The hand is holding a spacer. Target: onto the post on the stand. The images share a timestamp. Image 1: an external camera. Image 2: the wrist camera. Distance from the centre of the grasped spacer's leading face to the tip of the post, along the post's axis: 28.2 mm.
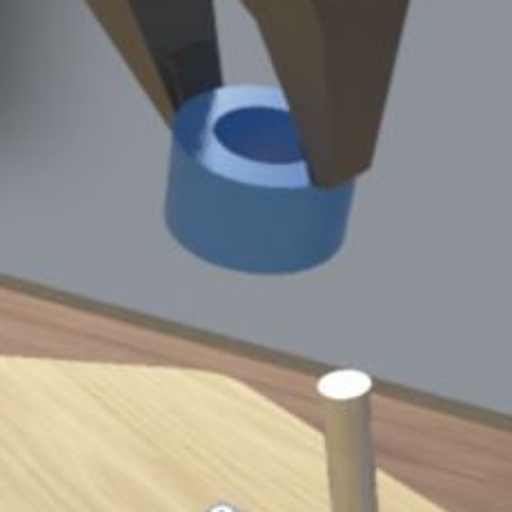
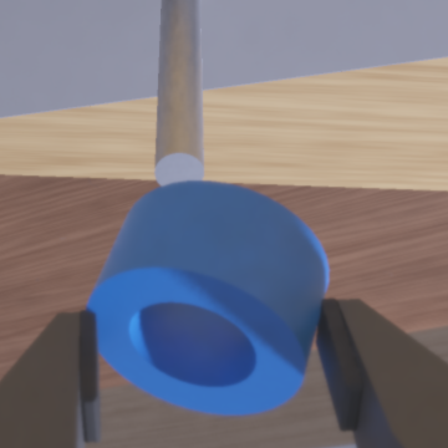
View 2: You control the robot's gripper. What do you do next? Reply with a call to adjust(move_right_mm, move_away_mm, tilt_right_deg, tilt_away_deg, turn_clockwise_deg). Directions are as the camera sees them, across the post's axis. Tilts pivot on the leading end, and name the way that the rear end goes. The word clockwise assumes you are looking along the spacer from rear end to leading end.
adjust(-5.8, 9.1, 16, -4, 0)
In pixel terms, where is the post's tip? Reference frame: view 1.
(344, 384)
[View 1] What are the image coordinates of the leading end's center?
(254, 222)
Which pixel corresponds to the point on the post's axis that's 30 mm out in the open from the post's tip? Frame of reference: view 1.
(329, 200)
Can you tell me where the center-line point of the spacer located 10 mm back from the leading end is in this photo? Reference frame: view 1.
(263, 161)
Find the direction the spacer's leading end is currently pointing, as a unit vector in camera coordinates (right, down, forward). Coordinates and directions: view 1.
[-0.10, 0.76, 0.64]
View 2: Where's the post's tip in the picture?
(179, 172)
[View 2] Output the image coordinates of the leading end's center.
(223, 257)
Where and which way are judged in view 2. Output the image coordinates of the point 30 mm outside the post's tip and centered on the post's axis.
(178, 318)
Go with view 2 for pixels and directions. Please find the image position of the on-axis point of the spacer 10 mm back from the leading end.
(201, 317)
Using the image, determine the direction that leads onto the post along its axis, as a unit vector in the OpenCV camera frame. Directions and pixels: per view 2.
[0.07, -0.67, 0.74]
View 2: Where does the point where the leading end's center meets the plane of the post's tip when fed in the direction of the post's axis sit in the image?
(218, 122)
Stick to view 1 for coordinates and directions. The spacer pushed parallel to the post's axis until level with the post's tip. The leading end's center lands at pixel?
(273, 394)
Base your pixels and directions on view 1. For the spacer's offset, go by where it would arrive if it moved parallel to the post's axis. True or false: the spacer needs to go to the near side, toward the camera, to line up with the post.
False
